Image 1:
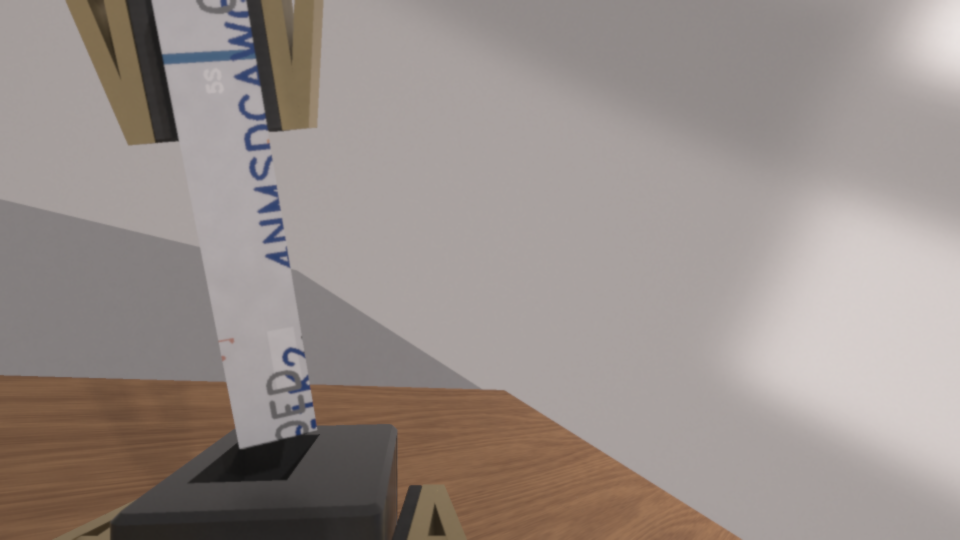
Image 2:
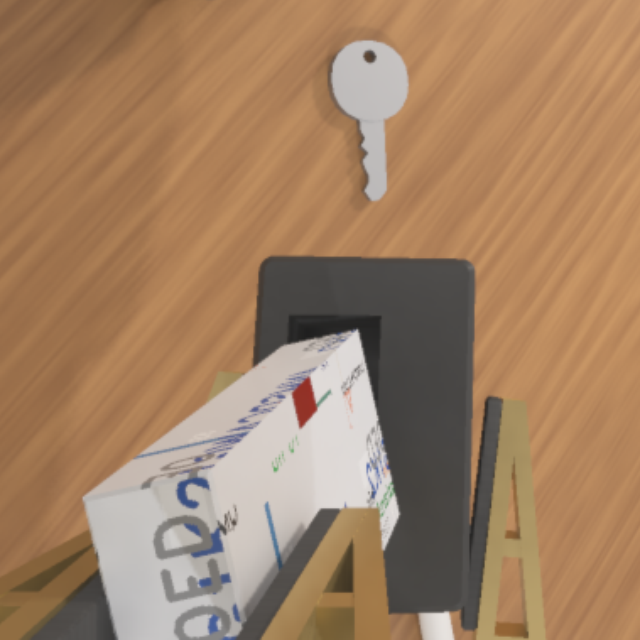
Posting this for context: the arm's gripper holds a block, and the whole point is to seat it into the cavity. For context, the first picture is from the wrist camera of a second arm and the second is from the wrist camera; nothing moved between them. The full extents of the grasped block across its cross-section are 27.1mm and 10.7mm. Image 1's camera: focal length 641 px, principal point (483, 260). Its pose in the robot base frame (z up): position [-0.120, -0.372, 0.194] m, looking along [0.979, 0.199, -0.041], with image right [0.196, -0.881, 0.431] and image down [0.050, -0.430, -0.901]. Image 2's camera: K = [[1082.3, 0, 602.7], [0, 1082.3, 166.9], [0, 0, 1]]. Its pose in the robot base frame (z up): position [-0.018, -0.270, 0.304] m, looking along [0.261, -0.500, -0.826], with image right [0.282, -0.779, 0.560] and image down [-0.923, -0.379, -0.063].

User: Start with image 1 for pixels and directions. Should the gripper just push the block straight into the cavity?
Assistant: No. Swing the block's tail end 10° right and 13° away from the camera, pivoting on its leading end. Roll it 13° clockwise, as seen from its tail end. Move the block 2 mm left and 2 mm away from the camera. Then guide it straight in.

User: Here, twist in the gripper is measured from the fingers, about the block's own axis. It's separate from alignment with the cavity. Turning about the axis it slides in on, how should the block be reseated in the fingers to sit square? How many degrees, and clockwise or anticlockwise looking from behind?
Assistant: 13 degrees clockwise

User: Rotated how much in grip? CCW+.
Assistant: +13°
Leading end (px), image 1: (276, 405)
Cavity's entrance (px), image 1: (263, 455)
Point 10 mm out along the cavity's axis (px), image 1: (264, 393)
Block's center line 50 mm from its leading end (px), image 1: (219, 88)
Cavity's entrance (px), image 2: (330, 416)
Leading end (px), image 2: (341, 429)
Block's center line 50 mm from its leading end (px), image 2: (234, 572)
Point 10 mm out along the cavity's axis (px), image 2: (324, 415)
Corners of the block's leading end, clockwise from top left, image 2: (283, 345), (358, 329), (399, 513), (325, 530)
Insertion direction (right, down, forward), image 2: [-0.16, 0.22, 0.96]
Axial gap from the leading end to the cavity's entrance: 8 mm
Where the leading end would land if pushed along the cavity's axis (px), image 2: (346, 429)
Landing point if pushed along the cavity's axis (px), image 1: (275, 457)

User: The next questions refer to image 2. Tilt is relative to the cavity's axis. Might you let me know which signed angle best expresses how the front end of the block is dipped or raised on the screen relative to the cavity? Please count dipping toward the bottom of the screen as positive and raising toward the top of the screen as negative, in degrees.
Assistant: -15°

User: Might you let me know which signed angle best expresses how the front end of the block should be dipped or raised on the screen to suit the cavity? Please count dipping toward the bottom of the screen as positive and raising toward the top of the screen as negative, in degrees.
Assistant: +15°
